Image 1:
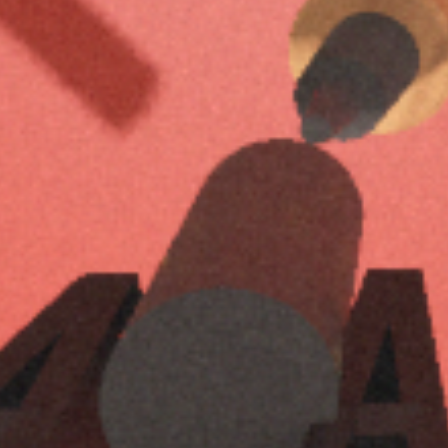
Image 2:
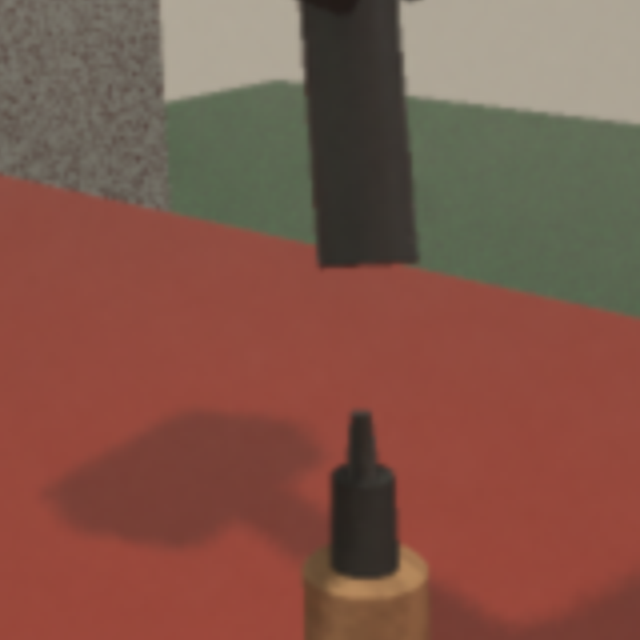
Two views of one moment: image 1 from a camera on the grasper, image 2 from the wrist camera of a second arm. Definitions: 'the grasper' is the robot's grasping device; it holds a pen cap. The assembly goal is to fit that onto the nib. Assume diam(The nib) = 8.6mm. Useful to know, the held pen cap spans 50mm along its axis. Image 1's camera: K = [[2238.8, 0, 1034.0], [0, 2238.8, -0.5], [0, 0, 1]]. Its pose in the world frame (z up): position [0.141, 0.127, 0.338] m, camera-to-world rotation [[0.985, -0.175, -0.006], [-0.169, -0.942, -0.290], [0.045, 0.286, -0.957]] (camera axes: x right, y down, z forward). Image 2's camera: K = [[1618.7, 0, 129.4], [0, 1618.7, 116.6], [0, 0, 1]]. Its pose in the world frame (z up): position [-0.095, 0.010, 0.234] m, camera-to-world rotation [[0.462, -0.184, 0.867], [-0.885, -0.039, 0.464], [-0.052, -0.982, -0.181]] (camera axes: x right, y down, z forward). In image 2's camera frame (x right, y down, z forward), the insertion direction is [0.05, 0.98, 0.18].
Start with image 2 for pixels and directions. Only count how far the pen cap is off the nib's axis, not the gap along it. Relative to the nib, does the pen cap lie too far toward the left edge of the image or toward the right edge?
It lies too far toward the right edge.

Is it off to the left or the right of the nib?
right

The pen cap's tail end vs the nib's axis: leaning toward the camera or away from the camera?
away

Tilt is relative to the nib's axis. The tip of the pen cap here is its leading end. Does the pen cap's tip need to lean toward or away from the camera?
It needs to lean away from the camera.

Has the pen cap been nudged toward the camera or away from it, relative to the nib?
Away from it

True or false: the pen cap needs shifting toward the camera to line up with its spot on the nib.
True
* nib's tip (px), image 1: (315, 130)
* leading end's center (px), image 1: (279, 217)
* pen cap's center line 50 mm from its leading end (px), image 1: (220, 398)
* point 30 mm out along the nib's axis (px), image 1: (202, 278)
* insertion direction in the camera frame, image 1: [-0.04, -0.29, 0.96]
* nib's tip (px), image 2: (360, 412)
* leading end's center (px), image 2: (368, 266)
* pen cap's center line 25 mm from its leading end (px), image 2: (352, 58)
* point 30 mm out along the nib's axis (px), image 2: (354, 169)
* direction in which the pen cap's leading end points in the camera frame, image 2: [0.06, 0.99, -0.10]
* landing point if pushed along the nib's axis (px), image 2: (372, 408)
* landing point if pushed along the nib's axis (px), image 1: (339, 135)

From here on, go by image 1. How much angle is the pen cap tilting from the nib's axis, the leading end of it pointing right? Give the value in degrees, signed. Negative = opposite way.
-13

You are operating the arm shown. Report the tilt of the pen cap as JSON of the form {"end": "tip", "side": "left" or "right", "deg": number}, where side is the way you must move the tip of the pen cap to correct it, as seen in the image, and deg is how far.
{"end": "tip", "side": "right", "deg": 13}
